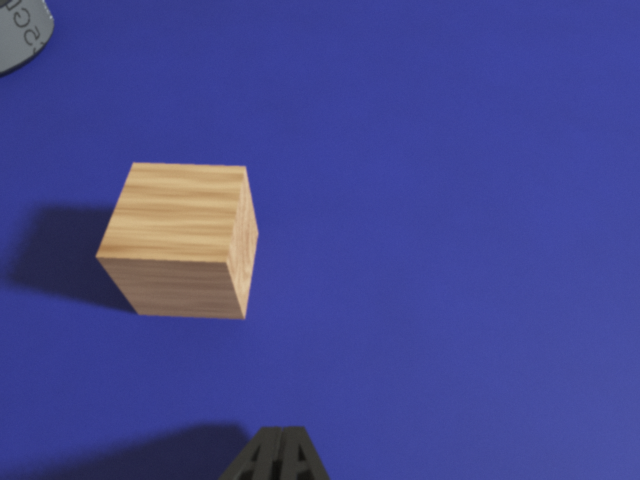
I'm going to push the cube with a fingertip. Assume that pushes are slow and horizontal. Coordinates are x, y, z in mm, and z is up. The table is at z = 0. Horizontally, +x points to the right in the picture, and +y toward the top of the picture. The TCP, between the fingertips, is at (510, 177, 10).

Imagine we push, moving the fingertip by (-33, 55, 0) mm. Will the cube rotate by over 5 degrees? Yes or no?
No
